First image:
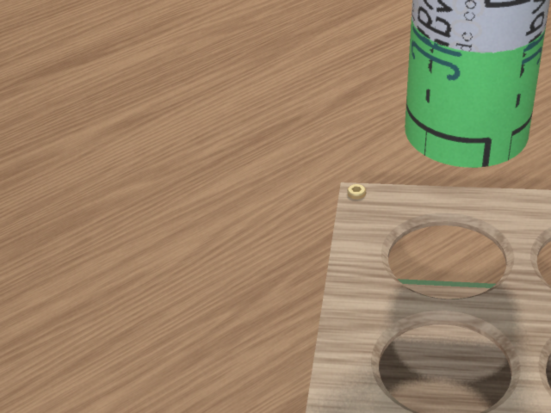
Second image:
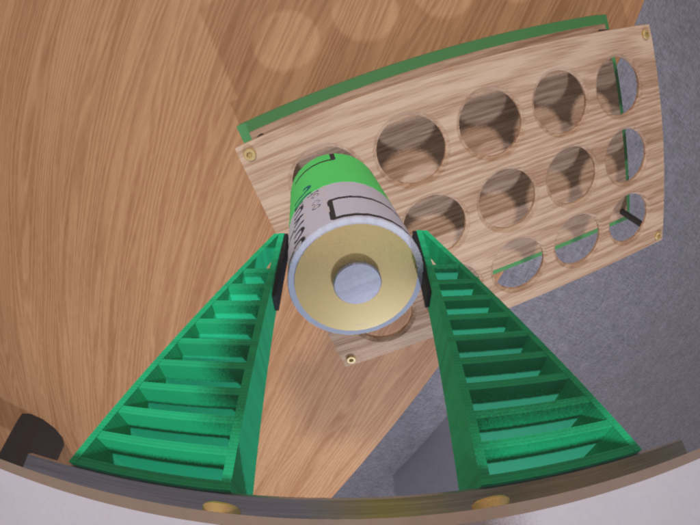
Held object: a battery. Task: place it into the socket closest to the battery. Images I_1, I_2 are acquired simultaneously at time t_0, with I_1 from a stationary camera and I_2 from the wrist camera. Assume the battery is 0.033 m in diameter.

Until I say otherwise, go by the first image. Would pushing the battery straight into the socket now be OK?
Not yet. Swing the battery's rear end 2 degrees to the left, pivoting on its tip. Shift the battery 3.3 mm to the left and 5.6 mm nearer to the camera. Then guide it straight in.
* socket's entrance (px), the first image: x=447, y=253
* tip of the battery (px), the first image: x=466, y=131
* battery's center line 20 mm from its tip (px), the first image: x=472, y=68
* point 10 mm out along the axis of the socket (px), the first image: x=448, y=227
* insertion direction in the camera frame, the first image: [0.06, 0.78, 0.62]
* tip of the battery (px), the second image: x=334, y=195
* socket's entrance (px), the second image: x=328, y=181
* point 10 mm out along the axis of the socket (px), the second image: x=328, y=188
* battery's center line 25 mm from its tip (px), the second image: x=341, y=222
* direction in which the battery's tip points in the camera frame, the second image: [-0.12, -0.48, 0.87]
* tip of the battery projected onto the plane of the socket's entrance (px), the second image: x=330, y=169
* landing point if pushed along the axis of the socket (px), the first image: x=459, y=242
